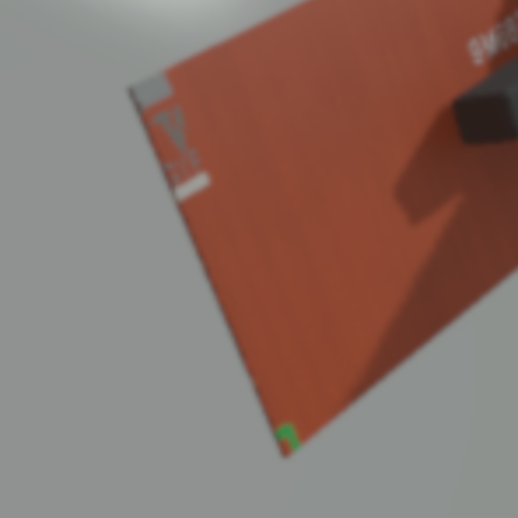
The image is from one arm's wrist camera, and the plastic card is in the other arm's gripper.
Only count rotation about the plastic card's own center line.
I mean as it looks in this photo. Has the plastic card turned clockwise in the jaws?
No
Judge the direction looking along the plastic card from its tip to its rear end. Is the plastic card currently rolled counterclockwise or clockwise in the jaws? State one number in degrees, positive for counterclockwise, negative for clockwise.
7
